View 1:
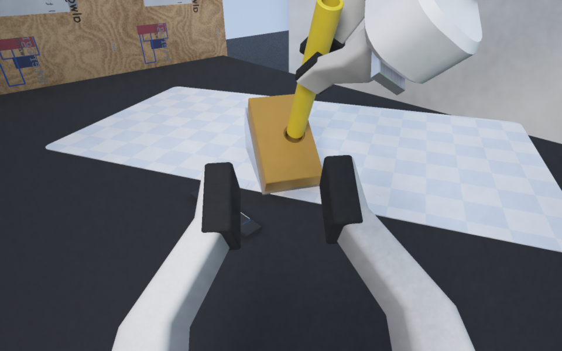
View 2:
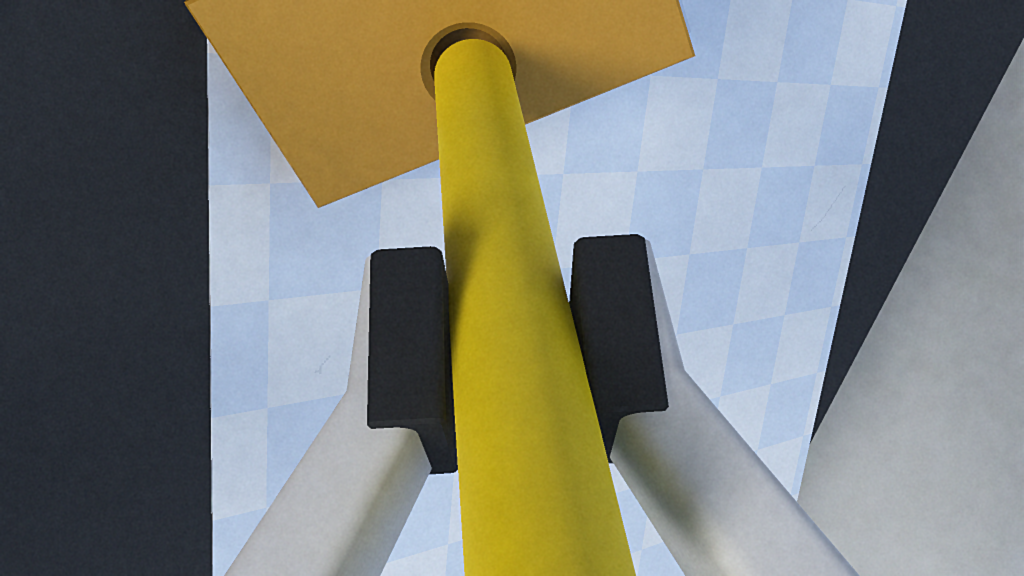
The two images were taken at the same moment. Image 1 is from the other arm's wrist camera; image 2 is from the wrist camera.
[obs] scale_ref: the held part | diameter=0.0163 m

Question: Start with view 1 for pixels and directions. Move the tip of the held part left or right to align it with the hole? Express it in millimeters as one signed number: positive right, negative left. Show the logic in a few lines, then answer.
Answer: Tip at [295, 131], hole at [294, 133]
Gap along the axis ≈ 3.0 mm
Pushed straight in, it lands at [294, 132]
Its miss has a component of 0.3 px right
Scale that way ≈ 1.07 px/mm
Offset = 0.3 / 1.07 = 0.3 mm
Answer: -0.3
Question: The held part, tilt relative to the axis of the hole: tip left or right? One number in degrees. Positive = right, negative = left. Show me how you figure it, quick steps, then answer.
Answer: Tip at [295, 131]
50 mm back along its center line: [305, 94]
If it were straight, that would be at [305, 96]
The difference has a component of 0.9 px left
At about 1.25 px/mm, that's 0.9 / 1.25 = 0.7 mm
Its back end leans asin(0.7 / 50) = 1° that way, so its tip points right
Answer: 1
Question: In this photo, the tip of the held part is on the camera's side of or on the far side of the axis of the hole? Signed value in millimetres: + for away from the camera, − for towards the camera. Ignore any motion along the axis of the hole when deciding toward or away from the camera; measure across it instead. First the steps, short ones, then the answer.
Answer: View 1: tip at [295, 131], hole at [294, 133]
View 2: tip at [473, 76], hole at [468, 69]
Let g be the gap along the axis, d the offset away from view 1's camera, and s the offset to the right in view 1
s ≈ 0.3 mm
In view 1 it looks 2.5 mm out along the axis: 0.56 g + 0.83 d = 2.5
In view 2 it looks 0.9 mm across the axis (right is positive): 1.0 d - 0.08 s = 0.9
Solving: g = 3.1 mm, d = 0.9 mm
Answer: 0.9
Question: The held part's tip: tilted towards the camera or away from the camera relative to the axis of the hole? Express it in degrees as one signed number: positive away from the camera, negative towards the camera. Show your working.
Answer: Tip at [295, 131]
50 mm back along its center line: [305, 94]
If it were straight, that would be at [305, 96]
The difference has a component of 1.9 px away from the camera
At about 0.98 px/mm, that's 1.9 / 0.98 = 1.9 mm
Its back end leans asin(1.9 / 50) = 2° that way, so its tip points towards the camera
Answer: -2
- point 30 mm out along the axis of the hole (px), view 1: [299, 114]
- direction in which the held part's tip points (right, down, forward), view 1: [-0.12, 0.47, 0.87]
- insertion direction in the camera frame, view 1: [-0.12, 0.43, 0.89]
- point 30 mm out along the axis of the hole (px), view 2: [471, 133]
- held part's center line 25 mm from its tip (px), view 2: [481, 128]
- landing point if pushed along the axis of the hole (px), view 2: [472, 70]
